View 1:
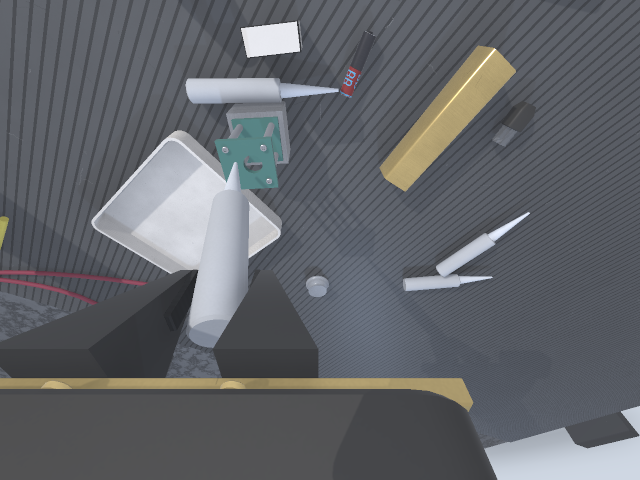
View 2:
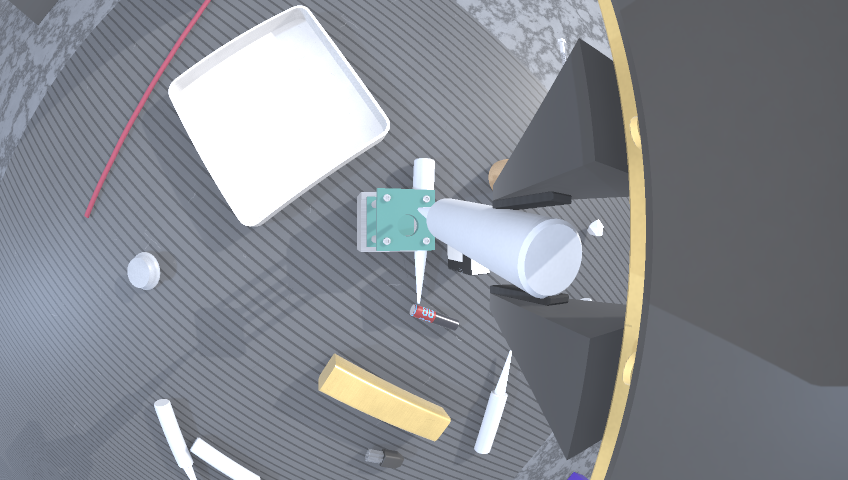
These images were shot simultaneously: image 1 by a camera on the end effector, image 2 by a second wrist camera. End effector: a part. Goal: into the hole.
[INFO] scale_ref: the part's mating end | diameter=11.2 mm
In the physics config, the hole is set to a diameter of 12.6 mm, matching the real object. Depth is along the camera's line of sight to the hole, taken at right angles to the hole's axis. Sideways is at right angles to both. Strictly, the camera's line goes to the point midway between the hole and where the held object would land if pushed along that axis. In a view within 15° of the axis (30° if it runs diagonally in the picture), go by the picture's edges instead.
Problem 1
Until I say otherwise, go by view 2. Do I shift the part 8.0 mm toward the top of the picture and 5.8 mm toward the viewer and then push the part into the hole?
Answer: Not yet. That move goes the wrong way. Swing the part's rear end 8.2 degrees toward the top of the picture and 3.6 degrees away from the viewer, pivoting on its tip. Move the part 8.0 mm toward the bottom of the picture and 5.8 mm toward the viewer. Then guide it straight in.
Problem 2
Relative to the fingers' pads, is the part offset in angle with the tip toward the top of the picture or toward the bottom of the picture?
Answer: up
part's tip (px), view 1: (235, 163)
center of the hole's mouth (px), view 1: (252, 164)
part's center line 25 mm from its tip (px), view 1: (233, 183)
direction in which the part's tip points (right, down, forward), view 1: [-0.18, -0.64, 0.74]
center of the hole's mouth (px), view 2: (408, 225)
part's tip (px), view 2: (419, 209)
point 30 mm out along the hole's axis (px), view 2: (423, 224)
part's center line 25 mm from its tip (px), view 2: (432, 214)
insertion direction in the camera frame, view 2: [-0.30, -0.03, 0.95]
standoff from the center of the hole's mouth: 8.1 mm
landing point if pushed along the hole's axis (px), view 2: (415, 210)
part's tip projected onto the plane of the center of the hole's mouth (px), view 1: (238, 158)
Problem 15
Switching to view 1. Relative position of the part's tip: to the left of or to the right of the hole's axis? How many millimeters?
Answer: 9.8 mm left
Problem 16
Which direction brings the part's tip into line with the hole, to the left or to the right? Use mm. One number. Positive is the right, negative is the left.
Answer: 9.8
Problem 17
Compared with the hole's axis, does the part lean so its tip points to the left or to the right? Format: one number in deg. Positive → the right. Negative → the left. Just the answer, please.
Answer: -8.5
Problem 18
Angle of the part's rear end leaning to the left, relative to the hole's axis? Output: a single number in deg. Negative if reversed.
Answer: -8.5
